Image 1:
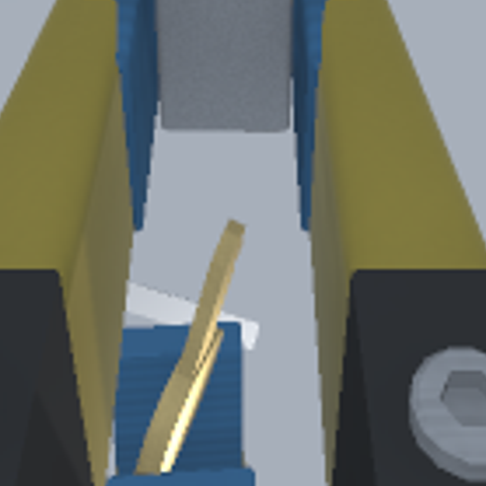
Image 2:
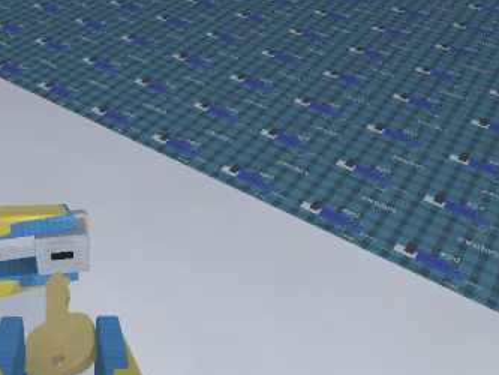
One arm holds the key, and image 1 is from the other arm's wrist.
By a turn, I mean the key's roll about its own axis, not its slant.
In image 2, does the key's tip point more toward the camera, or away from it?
away

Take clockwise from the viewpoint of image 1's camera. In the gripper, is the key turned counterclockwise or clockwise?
clockwise
